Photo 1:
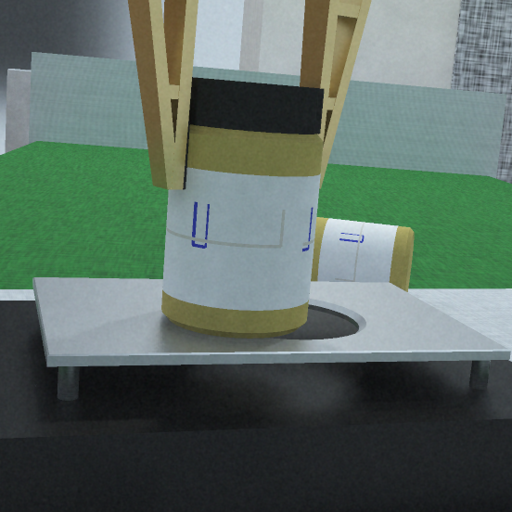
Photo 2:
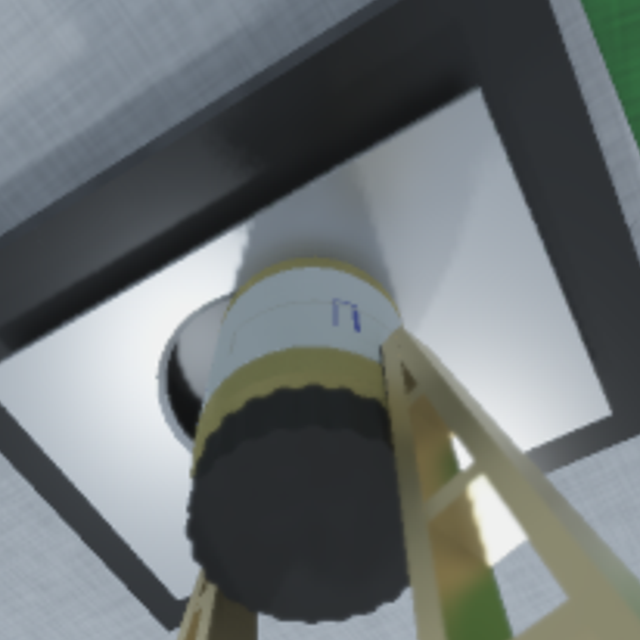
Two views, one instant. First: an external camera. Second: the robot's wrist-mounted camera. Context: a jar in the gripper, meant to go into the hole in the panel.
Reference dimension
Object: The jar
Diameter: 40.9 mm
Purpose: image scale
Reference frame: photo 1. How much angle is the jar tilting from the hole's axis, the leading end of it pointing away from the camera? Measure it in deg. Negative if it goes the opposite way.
0.0
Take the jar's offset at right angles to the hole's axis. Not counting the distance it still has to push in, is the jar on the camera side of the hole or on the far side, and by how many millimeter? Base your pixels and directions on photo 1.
On the camera side, 10 mm.
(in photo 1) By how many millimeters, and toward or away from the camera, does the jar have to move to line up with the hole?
10 mm away from the camera.
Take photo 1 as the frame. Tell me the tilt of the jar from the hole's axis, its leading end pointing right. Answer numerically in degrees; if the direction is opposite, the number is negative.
0.0
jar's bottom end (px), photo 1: (234, 319)
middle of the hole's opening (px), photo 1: (278, 314)
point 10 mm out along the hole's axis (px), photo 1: (281, 281)
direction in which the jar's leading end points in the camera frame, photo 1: [-0.09, 0.98, 0.18]
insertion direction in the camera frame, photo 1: [-0.09, 0.98, 0.18]
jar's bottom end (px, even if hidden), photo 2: (312, 342)
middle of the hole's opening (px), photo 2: (268, 393)
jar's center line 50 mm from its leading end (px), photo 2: (312, 473)
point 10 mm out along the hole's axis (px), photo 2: (265, 415)
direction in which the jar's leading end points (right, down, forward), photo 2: [0.00, -0.55, 0.83]
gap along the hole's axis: 0 mm
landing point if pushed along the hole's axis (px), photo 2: (312, 342)
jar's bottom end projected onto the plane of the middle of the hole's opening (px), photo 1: (234, 320)
